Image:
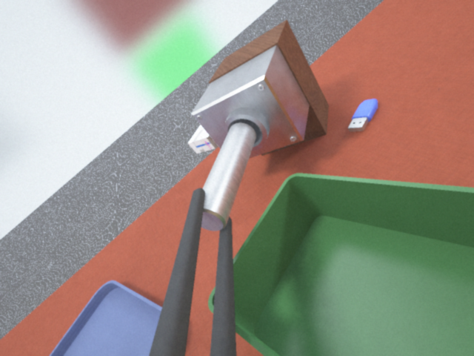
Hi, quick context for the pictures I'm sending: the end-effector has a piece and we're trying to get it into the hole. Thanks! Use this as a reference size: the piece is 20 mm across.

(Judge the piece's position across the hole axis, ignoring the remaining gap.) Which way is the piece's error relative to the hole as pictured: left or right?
Left
